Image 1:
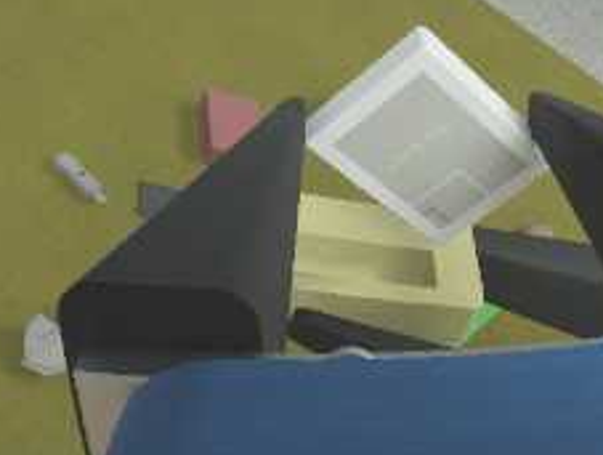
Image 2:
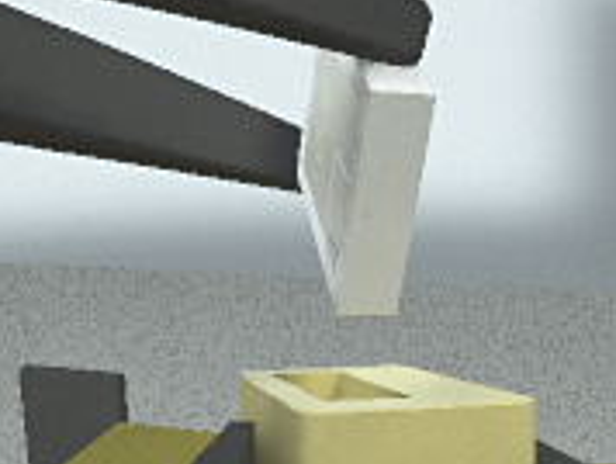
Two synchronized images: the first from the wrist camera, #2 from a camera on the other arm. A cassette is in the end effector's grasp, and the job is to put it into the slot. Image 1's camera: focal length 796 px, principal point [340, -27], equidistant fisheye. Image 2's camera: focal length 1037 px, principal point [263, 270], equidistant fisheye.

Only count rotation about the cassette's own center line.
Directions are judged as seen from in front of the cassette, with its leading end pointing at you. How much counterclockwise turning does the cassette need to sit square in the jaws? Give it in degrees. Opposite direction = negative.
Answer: 0
